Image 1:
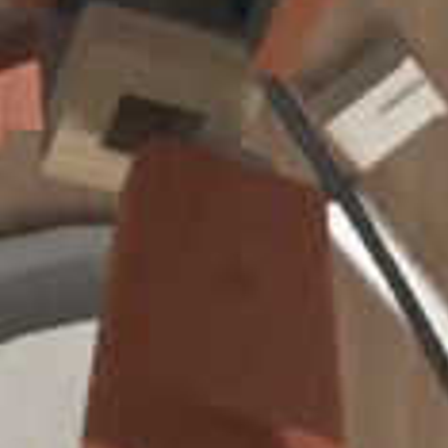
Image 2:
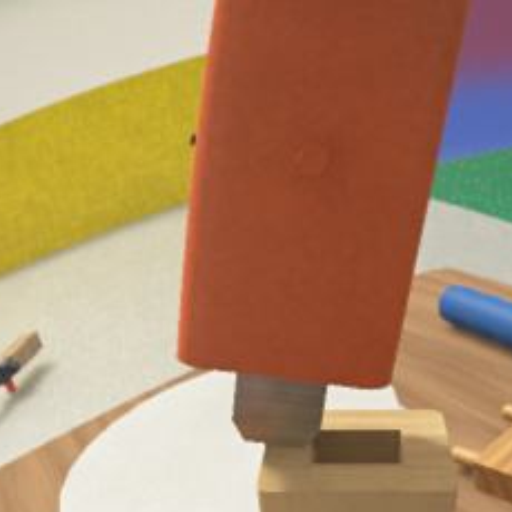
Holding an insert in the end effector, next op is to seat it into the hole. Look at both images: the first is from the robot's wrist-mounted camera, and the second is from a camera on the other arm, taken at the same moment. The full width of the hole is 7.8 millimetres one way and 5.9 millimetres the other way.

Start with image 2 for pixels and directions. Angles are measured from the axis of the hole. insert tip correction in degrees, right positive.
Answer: 10

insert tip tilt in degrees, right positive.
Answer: -10

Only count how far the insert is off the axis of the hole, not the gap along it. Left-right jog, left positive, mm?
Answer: -7.0 mm

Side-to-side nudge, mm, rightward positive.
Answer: 7.0 mm

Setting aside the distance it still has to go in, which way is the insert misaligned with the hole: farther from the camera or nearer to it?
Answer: Farther

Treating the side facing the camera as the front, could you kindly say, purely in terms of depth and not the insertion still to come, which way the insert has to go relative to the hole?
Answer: Toward the front
